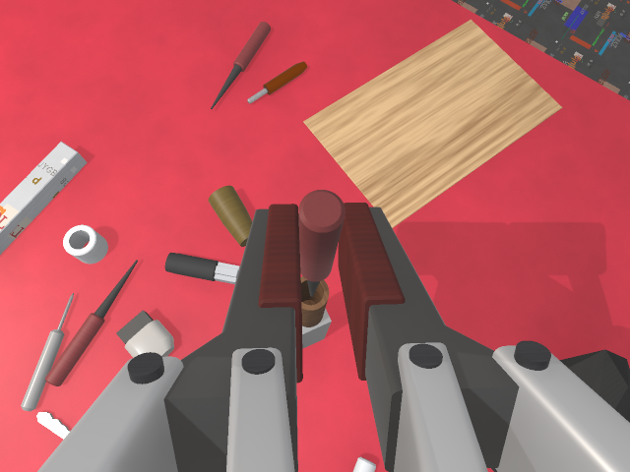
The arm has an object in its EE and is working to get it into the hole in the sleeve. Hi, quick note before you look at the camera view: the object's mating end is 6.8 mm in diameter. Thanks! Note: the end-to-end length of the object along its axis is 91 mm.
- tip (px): (311, 295)
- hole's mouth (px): (310, 292)
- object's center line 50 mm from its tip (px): (316, 260)
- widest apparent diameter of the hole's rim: 26 px
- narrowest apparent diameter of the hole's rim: 26 px
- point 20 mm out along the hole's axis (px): (312, 280)
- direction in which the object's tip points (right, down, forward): [-0.03, 0.33, 0.94]
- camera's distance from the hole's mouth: 19.5 cm

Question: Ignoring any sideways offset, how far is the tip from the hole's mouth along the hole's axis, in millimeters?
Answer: Unclear from nearly end-on: about 0 to 16 mm. A side view would settle it.
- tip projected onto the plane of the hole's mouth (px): (311, 297)
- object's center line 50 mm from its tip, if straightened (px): (316, 260)

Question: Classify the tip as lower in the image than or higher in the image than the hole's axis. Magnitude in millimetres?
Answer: lower, 2.1 mm

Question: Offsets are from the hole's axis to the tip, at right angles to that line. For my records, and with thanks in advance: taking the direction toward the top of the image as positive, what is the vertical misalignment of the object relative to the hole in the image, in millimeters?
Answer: -2.1 mm
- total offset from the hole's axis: 2.2 mm
